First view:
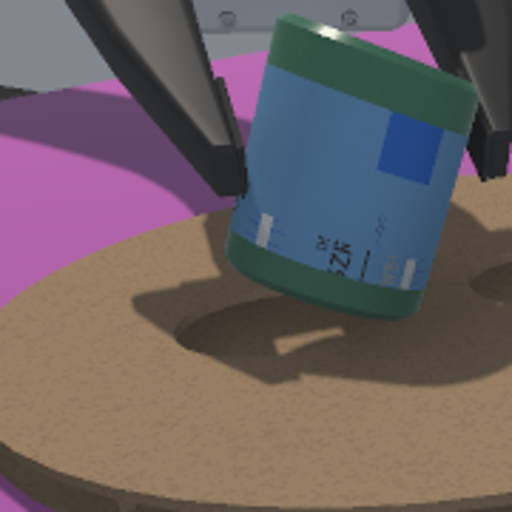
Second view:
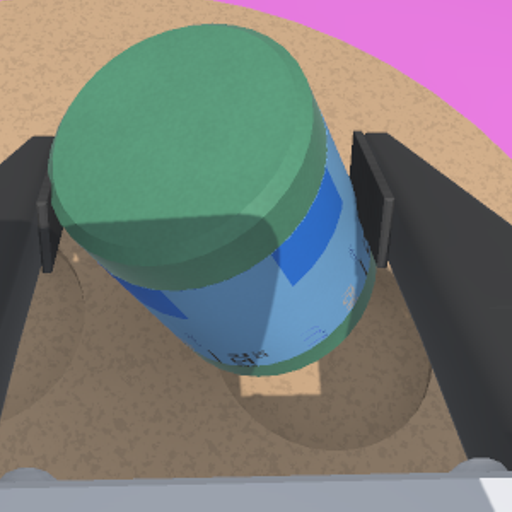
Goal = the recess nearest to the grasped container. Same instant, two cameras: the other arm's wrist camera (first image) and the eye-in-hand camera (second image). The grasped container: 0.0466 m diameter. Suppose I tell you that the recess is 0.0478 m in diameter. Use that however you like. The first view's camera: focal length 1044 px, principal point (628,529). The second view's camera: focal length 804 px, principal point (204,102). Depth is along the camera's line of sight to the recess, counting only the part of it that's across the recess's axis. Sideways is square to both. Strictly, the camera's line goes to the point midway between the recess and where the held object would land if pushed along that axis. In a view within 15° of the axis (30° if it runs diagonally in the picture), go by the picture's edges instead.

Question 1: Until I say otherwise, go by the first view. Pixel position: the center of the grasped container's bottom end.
(322,289)
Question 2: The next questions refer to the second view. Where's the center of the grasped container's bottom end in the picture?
(269,270)
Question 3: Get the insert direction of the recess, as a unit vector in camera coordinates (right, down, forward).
[-0.08, 0.66, 0.75]
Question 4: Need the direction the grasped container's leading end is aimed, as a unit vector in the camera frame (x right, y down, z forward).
[0.35, 0.57, 0.75]
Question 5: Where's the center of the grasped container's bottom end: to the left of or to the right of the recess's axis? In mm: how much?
15.1 mm left
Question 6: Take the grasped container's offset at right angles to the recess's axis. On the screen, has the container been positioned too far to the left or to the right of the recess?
It has been positioned too far to the left.
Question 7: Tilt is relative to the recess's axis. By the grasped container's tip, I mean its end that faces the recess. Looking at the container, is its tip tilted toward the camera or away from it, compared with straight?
away
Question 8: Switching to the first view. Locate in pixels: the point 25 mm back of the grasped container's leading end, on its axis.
(348,187)
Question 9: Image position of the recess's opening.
(273,319)
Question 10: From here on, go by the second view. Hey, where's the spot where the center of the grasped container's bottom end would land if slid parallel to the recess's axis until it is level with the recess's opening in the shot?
(263,290)
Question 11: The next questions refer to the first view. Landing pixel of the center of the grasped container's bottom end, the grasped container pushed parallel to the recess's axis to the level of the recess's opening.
(329,324)
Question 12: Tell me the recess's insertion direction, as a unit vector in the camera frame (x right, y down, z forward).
[0.03, 0.84, 0.55]
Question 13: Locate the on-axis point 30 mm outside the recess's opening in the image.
(246,198)
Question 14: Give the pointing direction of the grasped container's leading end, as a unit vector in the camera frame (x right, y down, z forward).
[-0.34, 0.89, 0.31]
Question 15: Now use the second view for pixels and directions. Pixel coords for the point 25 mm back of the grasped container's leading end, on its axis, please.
(232,216)
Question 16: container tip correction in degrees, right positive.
-21
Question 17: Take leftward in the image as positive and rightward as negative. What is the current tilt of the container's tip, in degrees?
-21°
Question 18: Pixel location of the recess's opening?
(321,335)
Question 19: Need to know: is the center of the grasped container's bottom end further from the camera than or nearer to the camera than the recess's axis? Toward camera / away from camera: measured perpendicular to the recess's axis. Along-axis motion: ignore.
Further
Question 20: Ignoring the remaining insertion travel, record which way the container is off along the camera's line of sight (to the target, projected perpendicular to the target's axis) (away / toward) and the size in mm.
Away, 5.1 mm
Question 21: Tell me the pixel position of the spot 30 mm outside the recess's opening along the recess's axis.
(352,265)
